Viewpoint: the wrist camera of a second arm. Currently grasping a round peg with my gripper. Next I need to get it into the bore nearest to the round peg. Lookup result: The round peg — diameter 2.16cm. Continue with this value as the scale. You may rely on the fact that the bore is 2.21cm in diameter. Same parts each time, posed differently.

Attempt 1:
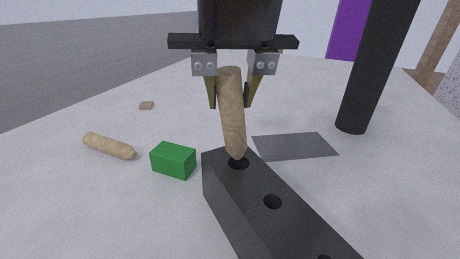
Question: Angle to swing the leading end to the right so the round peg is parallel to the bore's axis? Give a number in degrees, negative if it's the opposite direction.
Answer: -8

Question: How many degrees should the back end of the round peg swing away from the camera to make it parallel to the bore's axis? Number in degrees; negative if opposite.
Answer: 6

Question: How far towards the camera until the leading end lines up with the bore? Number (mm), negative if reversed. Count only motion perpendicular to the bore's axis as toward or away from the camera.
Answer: 7
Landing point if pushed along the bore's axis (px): (237, 158)
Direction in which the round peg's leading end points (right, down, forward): [0.11, 0.79, 0.60]

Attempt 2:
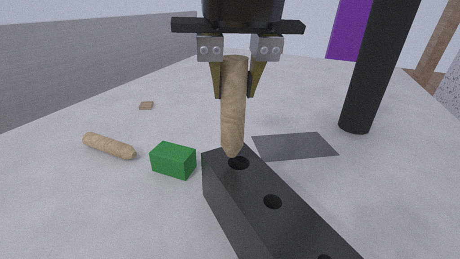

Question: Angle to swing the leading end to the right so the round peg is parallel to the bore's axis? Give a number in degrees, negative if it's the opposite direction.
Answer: -1

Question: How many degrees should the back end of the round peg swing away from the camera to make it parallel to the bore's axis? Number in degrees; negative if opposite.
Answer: -1

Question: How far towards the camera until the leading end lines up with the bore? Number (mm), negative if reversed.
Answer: -1
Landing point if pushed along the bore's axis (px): (231, 163)
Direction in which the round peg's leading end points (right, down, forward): [-0.02, 0.86, 0.51]

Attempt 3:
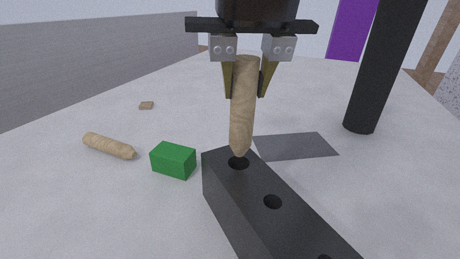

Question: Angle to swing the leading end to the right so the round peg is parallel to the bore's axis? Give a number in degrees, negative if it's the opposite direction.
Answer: 0

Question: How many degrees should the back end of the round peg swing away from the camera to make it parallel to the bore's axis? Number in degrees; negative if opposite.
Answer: 0

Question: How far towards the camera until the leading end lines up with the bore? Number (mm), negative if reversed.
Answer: 0
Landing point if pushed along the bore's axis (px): (238, 162)
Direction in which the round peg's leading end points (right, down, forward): [-0.03, 0.85, 0.52]

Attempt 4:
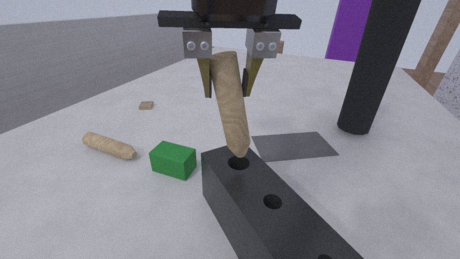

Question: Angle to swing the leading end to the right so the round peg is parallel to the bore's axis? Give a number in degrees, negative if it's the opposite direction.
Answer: -12

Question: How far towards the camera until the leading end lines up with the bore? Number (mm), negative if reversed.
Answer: -6
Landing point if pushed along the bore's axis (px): (239, 166)
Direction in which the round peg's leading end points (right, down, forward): [0.18, 0.84, 0.51]

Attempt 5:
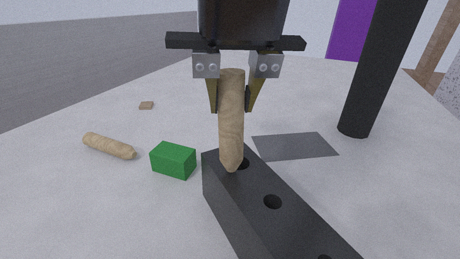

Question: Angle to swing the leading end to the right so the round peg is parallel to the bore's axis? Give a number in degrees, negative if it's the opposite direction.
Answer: -3

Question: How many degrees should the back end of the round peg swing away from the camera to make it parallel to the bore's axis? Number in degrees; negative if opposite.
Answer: -2

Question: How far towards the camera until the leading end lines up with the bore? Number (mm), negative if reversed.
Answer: -14
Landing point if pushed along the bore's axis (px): (231, 171)
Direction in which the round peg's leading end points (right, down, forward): [0.01, 0.87, 0.49]

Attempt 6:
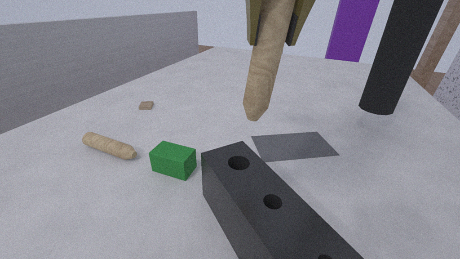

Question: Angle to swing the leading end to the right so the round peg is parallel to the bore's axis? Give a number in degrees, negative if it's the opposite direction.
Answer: 6

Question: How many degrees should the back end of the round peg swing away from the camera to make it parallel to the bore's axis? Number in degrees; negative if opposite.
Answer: -2

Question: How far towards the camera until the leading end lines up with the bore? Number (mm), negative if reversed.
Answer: -3
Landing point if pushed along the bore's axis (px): (247, 165)
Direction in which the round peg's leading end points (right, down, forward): [-0.14, 0.85, 0.50]

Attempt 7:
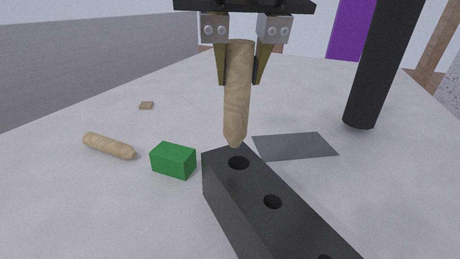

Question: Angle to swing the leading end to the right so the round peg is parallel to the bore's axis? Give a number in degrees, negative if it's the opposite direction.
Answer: 0

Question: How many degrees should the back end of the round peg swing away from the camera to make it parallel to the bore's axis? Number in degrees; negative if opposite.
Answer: 1

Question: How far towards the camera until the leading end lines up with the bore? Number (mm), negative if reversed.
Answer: -2
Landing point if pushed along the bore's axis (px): (233, 163)
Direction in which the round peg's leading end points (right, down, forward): [-0.04, 0.84, 0.54]

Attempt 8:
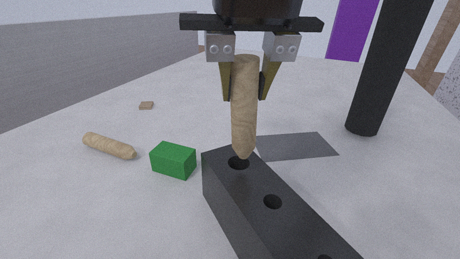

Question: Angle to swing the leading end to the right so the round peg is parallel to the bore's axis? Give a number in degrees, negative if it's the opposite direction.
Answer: -3

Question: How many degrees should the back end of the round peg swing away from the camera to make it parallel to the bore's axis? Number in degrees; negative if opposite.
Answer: 4

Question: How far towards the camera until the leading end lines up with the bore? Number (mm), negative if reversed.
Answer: -5
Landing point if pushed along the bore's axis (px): (242, 166)
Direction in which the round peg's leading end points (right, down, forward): [0.03, 0.81, 0.58]
